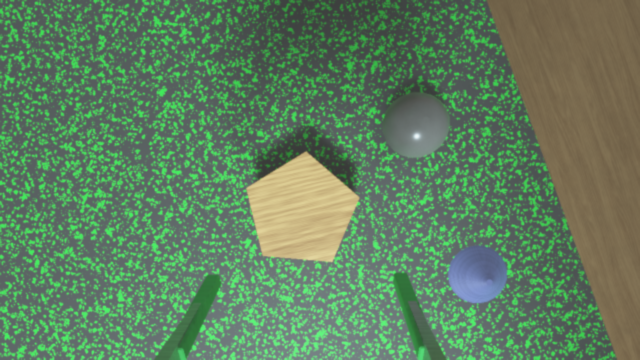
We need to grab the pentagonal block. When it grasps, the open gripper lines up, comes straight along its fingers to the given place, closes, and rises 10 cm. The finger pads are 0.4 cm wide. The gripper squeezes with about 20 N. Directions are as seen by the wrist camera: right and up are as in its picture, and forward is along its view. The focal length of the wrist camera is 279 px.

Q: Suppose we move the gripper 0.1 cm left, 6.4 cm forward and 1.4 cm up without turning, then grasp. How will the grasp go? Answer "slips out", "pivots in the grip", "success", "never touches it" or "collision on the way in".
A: success

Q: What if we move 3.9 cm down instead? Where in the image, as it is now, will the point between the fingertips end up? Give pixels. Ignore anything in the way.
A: (306, 356)

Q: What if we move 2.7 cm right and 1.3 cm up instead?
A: (359, 253)
